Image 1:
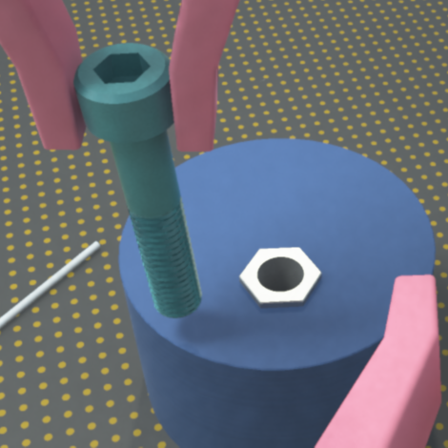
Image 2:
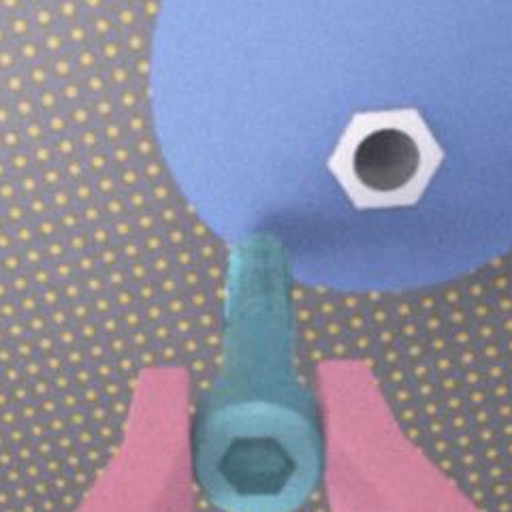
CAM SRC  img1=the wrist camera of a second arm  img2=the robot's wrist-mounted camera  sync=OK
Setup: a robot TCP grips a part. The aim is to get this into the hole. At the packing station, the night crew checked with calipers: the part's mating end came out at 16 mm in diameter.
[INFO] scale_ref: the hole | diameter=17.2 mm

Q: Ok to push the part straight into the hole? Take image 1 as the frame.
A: No. Swing the part's tail end 3 degrees to the right, pivoting on its leading end. Shift the part 35.5 mm to the right and 17.4 mm away from the viewer. Then guide it straight in.
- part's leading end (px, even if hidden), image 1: (178, 300)
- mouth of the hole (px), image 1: (280, 273)
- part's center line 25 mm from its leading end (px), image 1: (166, 249)
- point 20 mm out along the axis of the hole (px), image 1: (279, 235)
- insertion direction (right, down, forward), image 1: [-0.05, 0.70, 0.71]
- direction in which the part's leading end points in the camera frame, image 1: [0.00, 0.69, 0.72]
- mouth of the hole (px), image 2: (386, 160)
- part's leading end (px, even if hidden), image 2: (259, 259)
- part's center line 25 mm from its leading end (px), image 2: (259, 300)
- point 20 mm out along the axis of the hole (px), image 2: (398, 184)
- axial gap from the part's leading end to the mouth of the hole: 12.1 mm
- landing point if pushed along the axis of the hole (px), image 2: (258, 242)
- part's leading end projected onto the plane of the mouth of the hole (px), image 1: (182, 322)
